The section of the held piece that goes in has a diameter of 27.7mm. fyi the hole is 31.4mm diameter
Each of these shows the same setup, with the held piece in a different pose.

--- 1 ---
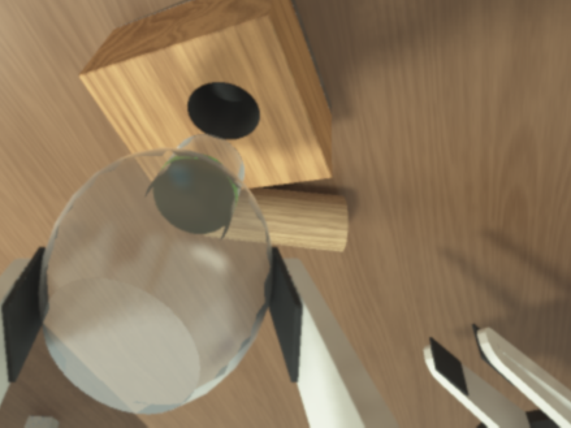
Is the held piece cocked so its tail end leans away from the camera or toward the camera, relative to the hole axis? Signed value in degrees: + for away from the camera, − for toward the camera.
-19.7

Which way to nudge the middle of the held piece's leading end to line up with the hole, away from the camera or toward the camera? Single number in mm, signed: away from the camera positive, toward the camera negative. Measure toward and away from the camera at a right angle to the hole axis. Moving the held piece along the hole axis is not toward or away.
-2
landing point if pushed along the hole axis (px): (222, 116)

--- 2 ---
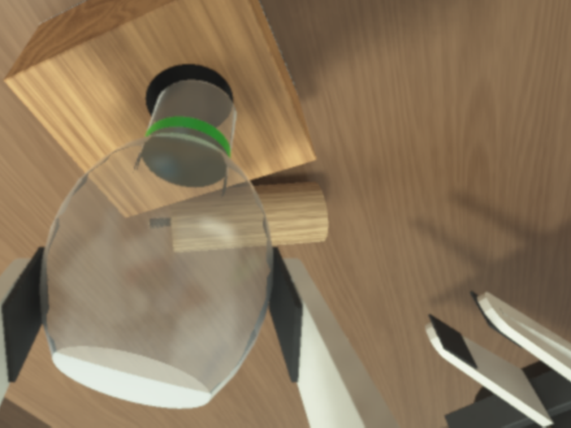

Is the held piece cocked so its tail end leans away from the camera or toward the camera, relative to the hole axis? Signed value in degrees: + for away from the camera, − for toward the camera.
5.0

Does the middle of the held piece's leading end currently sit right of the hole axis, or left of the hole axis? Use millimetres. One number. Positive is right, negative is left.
3

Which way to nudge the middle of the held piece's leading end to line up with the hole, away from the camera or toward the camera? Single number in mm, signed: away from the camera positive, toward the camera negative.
0
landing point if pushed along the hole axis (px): (196, 101)

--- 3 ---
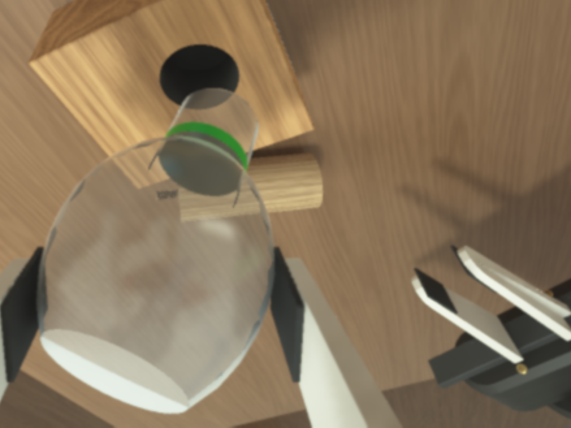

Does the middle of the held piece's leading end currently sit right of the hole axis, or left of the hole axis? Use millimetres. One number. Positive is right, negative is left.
6

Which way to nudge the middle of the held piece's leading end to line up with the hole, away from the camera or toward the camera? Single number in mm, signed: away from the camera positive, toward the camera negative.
0
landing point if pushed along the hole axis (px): (215, 77)

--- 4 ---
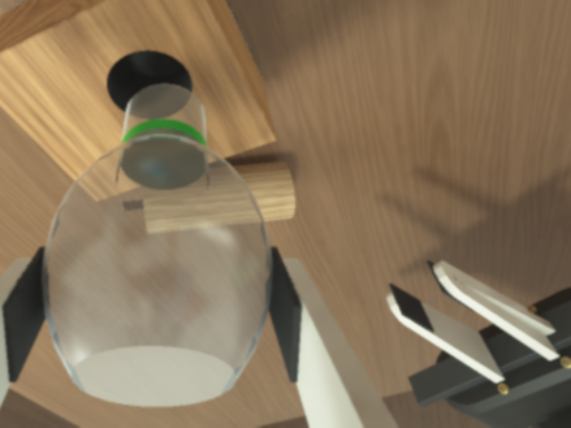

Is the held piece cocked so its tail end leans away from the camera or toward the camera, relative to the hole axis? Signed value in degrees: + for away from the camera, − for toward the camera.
0.0

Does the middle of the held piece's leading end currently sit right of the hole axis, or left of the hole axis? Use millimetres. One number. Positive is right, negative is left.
6

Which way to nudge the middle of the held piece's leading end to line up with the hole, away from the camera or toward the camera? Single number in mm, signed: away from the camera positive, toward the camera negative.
-3
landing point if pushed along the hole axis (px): (166, 95)

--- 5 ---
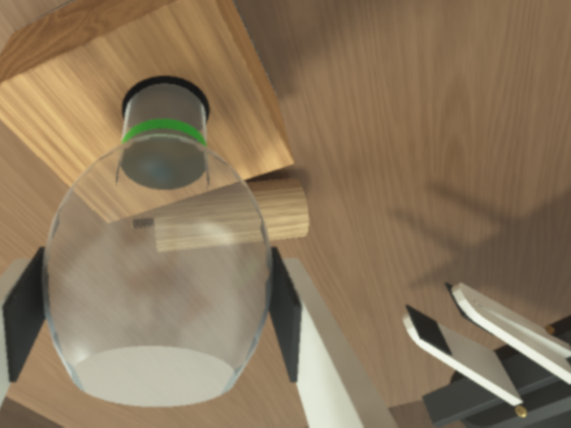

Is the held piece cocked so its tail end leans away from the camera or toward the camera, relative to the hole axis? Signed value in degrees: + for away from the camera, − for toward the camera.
0.0

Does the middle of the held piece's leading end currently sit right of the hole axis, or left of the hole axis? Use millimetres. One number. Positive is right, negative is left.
0

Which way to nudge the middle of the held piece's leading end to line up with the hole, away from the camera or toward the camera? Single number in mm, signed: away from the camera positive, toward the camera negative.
0
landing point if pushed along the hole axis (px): (165, 111)
